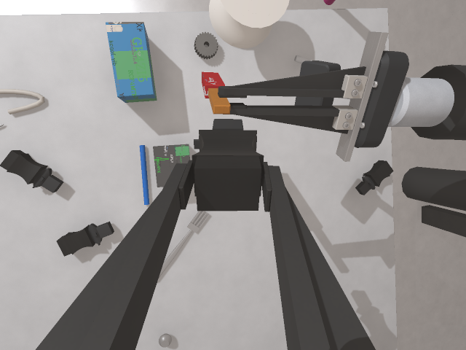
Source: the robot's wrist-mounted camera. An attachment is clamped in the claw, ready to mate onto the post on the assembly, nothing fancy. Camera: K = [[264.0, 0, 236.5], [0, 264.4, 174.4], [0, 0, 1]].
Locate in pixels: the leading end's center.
(227, 128)
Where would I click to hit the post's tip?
(221, 109)
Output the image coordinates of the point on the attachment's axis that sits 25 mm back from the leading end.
(227, 144)
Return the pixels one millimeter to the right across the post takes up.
1.4
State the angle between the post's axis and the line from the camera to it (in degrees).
17
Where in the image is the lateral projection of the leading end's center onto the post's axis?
(226, 120)
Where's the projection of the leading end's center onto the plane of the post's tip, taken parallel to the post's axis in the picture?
(223, 116)
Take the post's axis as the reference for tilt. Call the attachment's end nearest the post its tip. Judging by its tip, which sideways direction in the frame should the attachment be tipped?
Left
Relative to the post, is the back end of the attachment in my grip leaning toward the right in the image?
No
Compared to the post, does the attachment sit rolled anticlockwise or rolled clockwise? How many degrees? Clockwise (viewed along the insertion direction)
2° anticlockwise
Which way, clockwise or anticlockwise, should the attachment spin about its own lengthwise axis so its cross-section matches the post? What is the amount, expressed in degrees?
2° clockwise
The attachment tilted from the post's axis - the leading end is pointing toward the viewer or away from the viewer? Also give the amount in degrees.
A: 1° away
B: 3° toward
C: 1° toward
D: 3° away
D
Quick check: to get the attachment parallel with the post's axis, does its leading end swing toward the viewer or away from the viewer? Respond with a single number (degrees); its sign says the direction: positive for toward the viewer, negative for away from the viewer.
3
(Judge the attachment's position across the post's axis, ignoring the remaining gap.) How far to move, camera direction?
4.9 mm toward the camera.
